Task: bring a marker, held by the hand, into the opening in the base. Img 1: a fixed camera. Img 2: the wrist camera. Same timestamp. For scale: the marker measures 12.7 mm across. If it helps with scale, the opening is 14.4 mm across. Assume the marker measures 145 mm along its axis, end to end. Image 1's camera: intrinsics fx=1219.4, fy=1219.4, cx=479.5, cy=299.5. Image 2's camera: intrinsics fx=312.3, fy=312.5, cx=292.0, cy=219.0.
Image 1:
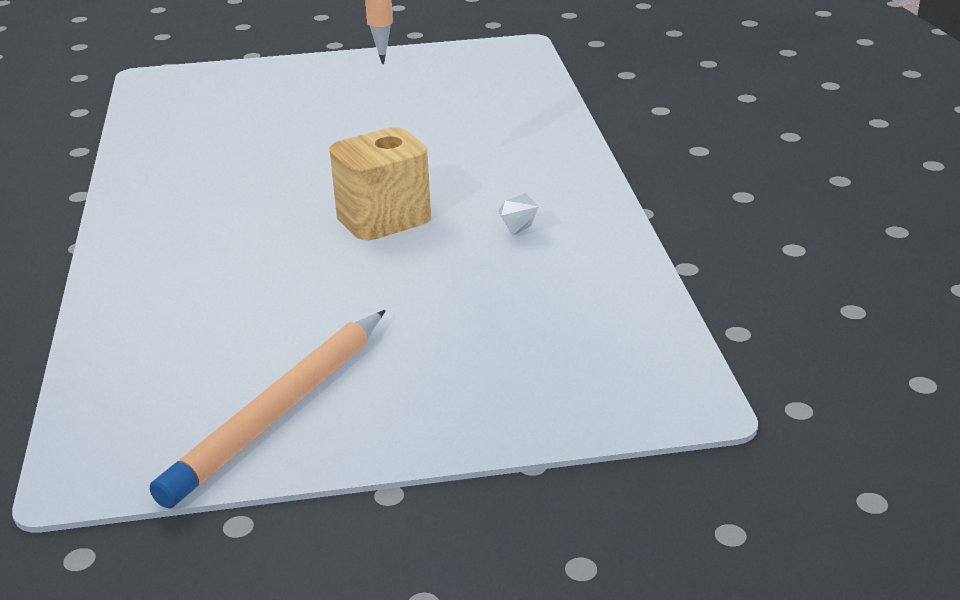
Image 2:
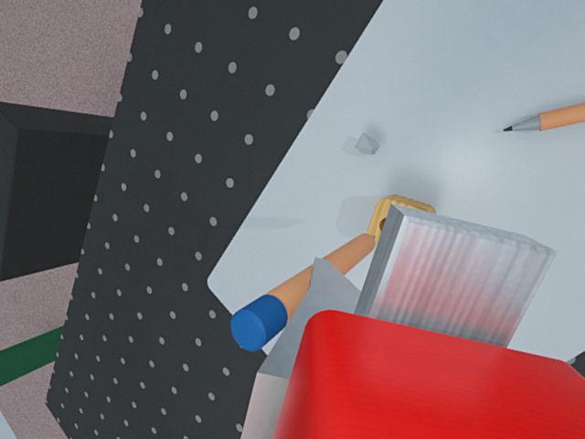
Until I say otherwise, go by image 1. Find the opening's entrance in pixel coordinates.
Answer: [388, 142]
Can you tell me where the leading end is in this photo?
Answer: [383, 63]
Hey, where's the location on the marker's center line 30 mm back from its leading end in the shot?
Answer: [378, 5]
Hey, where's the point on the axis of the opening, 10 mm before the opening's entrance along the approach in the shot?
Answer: [387, 125]
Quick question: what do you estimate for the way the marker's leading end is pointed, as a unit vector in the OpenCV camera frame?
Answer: [0.02, 0.83, 0.55]
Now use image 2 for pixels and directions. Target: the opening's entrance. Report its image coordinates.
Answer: [388, 226]
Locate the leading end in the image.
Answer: [374, 236]
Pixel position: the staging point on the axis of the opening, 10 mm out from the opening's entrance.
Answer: [385, 228]
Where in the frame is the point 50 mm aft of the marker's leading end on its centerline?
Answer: [351, 253]
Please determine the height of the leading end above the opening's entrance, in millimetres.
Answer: 43.3 mm
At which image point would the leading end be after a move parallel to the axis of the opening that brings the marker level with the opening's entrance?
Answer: [387, 226]
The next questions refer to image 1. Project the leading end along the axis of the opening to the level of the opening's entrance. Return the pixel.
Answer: [389, 142]
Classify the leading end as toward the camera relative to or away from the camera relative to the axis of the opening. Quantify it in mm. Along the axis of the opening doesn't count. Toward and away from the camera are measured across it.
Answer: away, 0.1 mm
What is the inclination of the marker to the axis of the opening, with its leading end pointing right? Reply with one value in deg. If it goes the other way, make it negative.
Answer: 0
